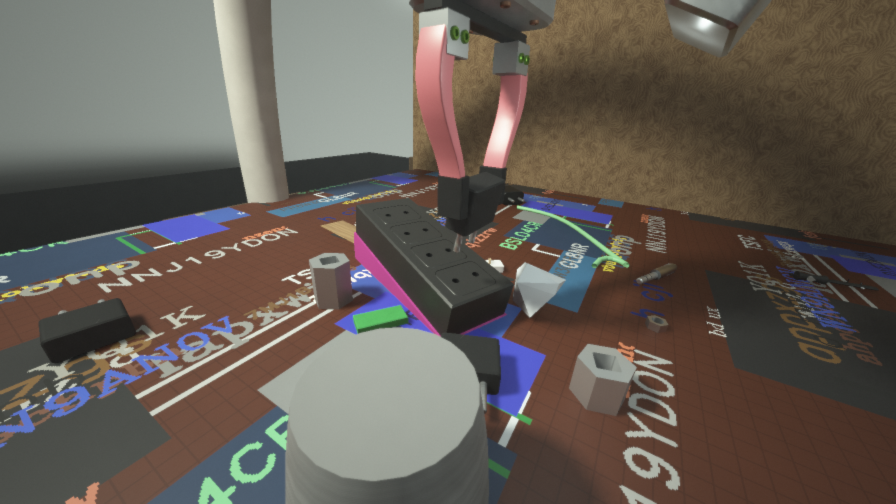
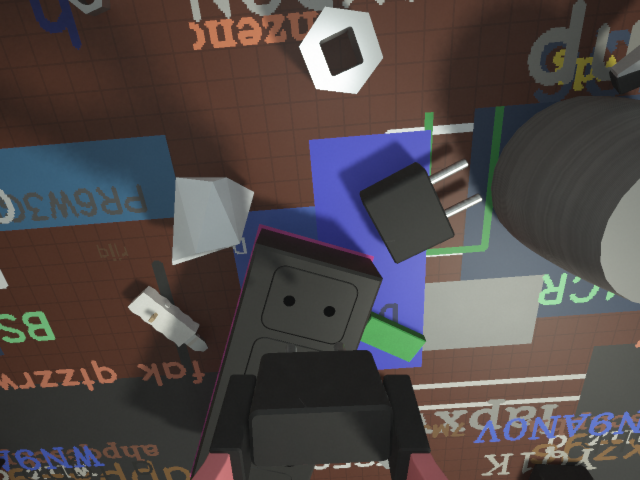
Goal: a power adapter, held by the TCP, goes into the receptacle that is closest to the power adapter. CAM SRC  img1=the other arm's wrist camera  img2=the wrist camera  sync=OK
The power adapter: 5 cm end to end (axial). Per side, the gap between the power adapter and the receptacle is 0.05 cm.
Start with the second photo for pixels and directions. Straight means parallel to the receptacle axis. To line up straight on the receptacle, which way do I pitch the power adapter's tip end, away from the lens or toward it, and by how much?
Toward the lens, 2°
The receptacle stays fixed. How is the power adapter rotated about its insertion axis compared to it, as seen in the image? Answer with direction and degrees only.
counterclockwise 18 degrees
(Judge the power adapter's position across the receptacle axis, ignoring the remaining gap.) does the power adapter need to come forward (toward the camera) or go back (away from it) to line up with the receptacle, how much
forward, 6.4 mm
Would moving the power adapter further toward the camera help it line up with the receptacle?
Yes
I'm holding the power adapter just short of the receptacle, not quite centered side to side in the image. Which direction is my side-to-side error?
Rightward.
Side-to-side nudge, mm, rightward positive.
-0.8 mm
